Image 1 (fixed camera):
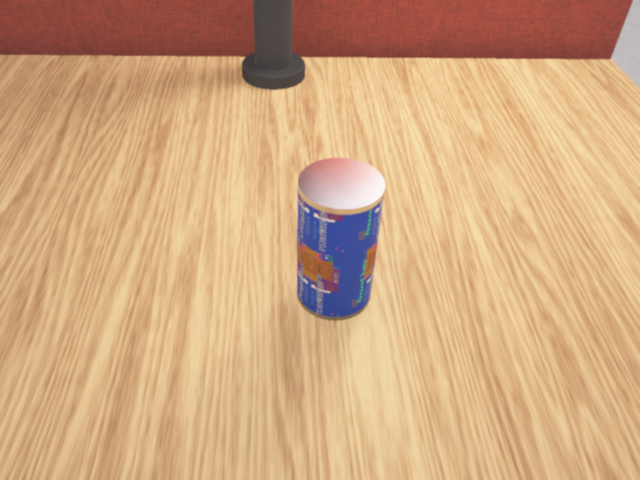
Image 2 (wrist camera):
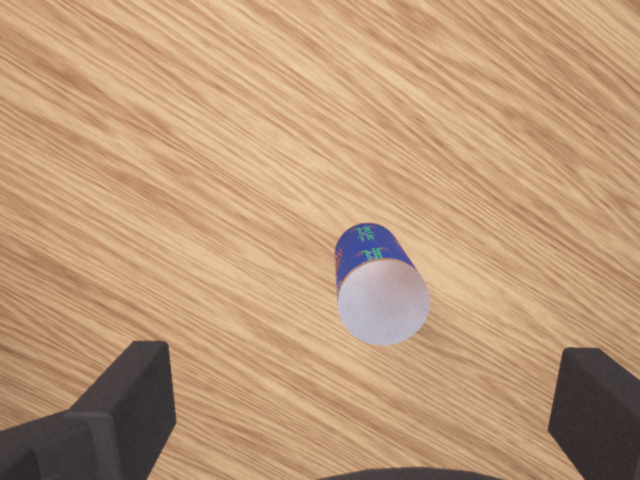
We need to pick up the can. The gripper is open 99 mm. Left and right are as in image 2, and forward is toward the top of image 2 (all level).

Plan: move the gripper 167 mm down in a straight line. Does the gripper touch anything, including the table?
No
